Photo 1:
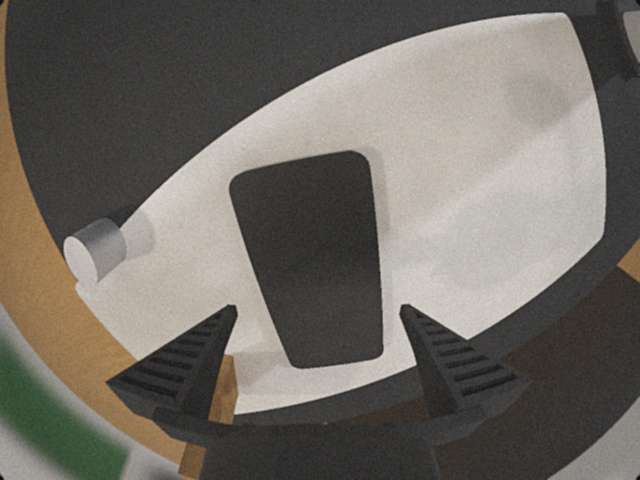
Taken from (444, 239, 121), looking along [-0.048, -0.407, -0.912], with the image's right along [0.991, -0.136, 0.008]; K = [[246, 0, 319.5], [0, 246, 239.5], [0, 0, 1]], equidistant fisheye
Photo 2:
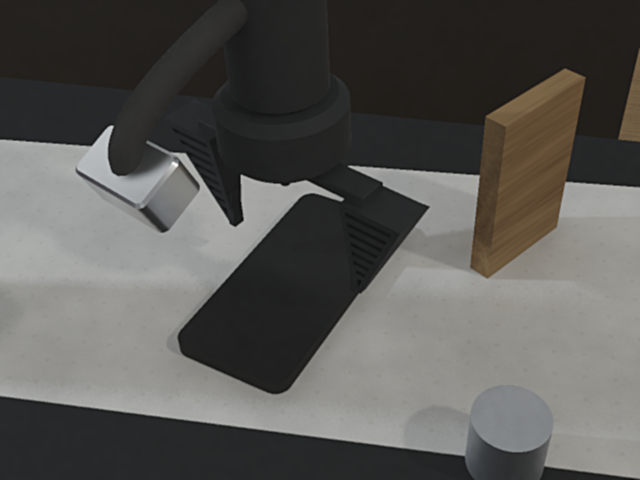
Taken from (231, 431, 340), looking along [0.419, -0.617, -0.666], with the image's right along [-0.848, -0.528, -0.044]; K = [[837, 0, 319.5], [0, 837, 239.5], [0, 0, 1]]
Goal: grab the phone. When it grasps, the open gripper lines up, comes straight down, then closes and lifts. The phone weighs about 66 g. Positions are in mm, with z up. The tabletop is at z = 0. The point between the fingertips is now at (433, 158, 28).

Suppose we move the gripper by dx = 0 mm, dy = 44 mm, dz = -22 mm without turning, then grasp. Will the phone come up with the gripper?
Yes

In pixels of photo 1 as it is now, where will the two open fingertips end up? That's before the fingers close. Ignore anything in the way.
(225, 215) and (388, 214)

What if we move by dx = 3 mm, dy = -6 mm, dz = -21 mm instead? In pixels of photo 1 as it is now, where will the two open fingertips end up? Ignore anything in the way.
(254, 294) and (393, 293)

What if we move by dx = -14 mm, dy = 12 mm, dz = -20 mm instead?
(218, 272) and (365, 273)
